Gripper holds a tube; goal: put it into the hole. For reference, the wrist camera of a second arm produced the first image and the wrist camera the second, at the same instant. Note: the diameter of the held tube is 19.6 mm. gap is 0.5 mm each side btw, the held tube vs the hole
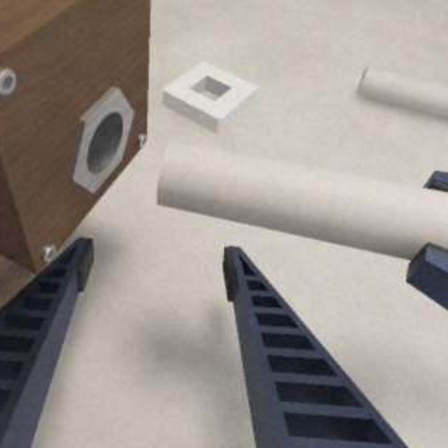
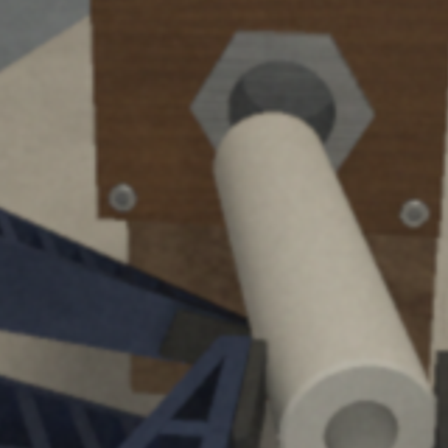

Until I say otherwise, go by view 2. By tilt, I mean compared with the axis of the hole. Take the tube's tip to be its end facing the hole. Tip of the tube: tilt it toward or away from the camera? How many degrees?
Toward, 4°
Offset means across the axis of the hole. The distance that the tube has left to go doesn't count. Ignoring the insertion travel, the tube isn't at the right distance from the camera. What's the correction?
Bring it closer to the camera.
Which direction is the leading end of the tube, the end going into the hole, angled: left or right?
left
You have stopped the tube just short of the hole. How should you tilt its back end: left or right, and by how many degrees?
Left, 13°
